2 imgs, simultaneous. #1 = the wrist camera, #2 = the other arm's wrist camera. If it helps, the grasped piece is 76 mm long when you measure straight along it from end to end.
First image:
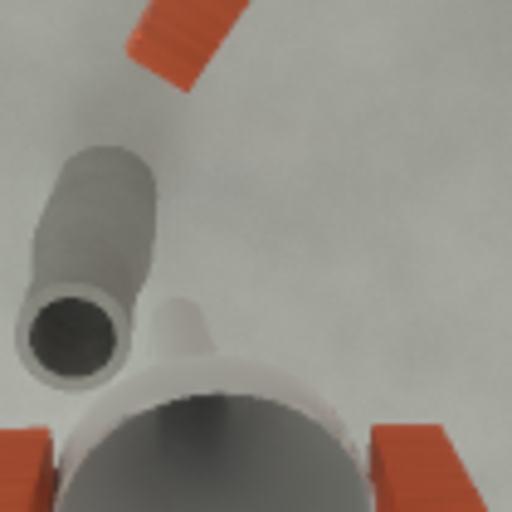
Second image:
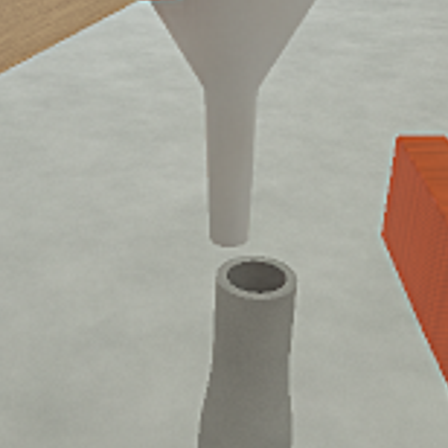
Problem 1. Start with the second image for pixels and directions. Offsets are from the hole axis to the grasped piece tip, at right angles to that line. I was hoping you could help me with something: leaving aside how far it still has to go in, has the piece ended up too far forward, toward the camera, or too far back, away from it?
forward
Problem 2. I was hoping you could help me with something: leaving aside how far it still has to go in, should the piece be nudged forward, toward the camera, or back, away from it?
back
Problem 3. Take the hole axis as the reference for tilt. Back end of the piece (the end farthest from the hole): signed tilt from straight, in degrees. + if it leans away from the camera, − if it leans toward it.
-3°
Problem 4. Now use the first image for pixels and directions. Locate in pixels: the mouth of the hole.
(72, 338)
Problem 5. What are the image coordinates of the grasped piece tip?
(177, 324)
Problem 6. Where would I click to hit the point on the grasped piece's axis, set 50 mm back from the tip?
(199, 445)
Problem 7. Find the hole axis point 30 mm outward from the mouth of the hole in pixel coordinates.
(59, 398)
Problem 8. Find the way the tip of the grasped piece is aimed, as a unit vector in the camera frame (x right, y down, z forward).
[-0.10, -0.49, 0.87]
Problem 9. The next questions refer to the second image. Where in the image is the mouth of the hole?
(256, 276)
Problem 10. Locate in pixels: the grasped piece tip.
(229, 236)
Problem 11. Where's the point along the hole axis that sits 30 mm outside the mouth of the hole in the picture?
(263, 187)
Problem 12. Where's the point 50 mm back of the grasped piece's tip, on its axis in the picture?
(231, 51)
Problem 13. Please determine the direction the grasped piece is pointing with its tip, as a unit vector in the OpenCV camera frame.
[0.02, 0.88, 0.48]
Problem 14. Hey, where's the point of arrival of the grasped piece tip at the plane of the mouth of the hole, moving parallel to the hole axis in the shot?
(224, 320)
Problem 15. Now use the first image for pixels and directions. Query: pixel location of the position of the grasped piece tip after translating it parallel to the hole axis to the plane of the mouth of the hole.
(177, 277)
